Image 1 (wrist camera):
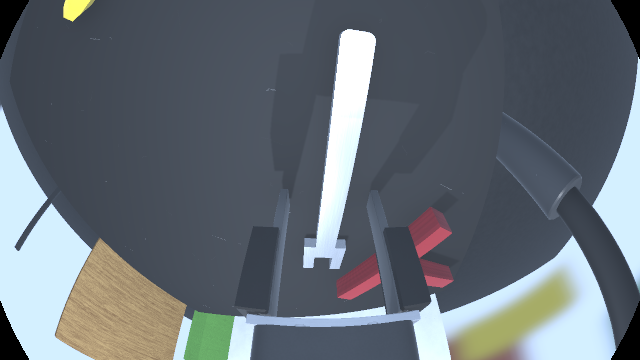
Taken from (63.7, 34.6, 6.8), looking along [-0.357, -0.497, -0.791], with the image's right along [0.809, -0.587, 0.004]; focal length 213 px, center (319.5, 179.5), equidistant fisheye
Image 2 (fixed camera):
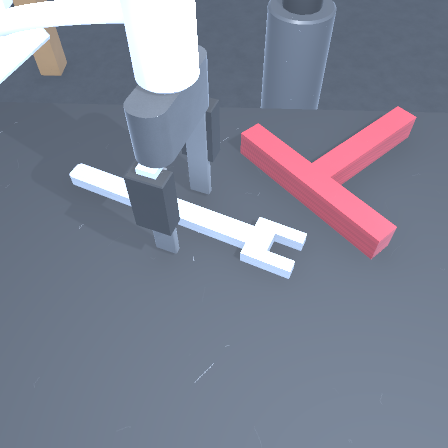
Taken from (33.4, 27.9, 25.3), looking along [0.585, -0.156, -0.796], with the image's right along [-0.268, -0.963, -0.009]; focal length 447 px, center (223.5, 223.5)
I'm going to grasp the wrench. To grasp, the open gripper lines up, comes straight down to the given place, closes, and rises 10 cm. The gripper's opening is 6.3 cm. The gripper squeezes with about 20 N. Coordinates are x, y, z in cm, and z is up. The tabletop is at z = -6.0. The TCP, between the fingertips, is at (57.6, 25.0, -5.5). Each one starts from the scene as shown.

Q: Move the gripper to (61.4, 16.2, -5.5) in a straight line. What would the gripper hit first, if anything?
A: The wrench

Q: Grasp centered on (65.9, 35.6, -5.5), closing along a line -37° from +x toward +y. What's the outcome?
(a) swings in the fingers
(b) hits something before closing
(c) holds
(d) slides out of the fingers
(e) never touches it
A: e

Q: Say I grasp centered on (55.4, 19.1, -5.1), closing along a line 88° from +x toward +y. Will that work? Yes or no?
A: No

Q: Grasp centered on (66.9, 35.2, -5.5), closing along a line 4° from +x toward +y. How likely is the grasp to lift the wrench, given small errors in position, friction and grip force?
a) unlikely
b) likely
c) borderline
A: a

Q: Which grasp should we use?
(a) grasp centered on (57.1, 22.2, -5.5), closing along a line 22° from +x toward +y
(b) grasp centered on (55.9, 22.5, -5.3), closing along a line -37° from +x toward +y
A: (b)

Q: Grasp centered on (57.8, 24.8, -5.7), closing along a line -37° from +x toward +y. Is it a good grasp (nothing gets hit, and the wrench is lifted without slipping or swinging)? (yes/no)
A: yes
